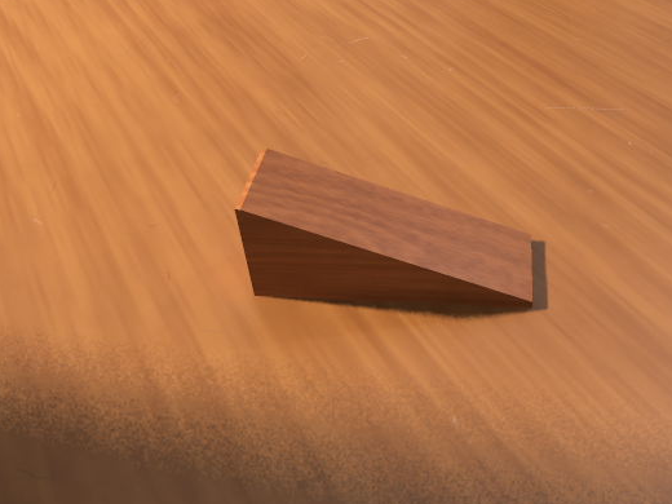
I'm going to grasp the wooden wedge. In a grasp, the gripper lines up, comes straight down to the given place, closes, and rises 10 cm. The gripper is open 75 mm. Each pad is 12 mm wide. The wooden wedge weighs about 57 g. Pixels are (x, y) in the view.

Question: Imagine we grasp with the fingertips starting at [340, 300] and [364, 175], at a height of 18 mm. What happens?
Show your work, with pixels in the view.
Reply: Way in: clear.
The fingers overlap it by 13 mm from their tips.
Width at the pads: 39 mm
Once gripped, the pads press on it head-on.
Weight: about 57 g
Center of mass: [355, 238], 1 mm horizontally from the middle of where it's gripped
The pads can hold that.
Answer: It's held firmly, and lifts cleanly.
